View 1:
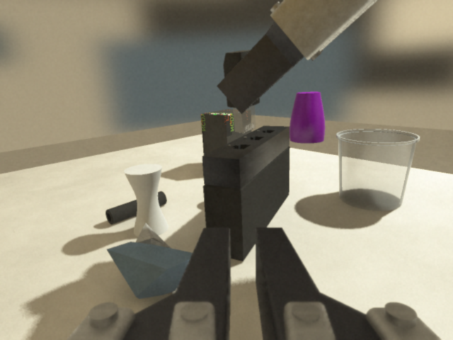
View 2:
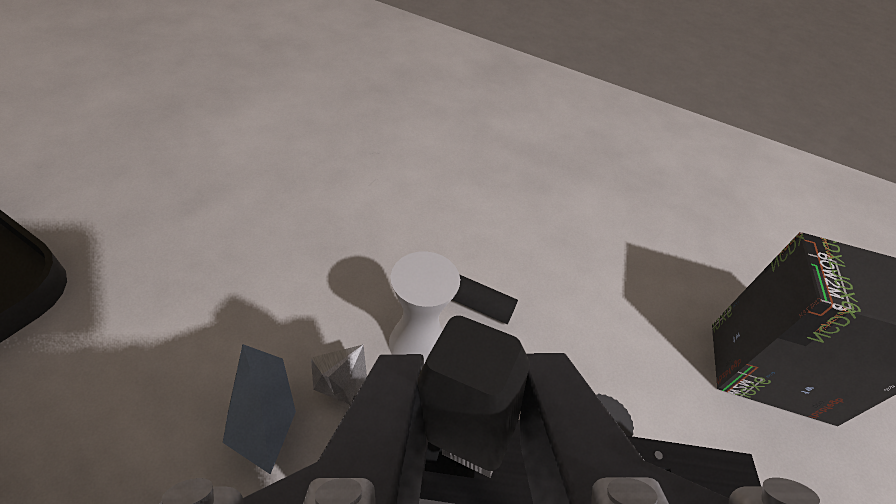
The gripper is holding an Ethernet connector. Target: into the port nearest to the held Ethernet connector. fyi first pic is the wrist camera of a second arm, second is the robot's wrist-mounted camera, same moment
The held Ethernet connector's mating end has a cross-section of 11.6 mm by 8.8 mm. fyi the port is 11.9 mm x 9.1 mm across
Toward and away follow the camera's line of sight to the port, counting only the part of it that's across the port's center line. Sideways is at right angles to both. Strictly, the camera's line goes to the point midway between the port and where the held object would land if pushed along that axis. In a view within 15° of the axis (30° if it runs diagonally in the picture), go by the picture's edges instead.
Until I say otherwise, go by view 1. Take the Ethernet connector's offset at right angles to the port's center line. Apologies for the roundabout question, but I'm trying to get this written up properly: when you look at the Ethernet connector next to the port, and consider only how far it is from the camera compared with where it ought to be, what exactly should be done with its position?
Move it closer to the camera
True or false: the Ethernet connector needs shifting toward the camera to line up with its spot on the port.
True
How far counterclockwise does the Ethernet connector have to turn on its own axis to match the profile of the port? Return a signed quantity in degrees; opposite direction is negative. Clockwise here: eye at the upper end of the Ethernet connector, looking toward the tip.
20
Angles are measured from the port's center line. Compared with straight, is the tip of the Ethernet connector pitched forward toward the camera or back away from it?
The tip is pitched back away from the camera.
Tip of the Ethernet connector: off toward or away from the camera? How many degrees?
Away, 7°
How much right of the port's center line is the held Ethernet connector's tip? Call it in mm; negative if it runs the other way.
2.4
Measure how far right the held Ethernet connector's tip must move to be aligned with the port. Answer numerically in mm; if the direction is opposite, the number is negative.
-2.4
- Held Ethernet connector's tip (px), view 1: (245, 130)
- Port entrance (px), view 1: (242, 146)
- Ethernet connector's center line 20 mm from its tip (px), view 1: (242, 96)
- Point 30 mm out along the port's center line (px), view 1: (240, 95)
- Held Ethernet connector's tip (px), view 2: (471, 452)
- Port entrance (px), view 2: (450, 459)
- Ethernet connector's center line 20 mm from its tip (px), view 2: (472, 415)
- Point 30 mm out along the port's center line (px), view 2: (468, 408)
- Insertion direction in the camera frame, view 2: [-0.11, 0.65, 0.75]
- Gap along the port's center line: 9.4 mm
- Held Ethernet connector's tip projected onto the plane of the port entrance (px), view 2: (466, 466)
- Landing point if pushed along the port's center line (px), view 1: (245, 145)
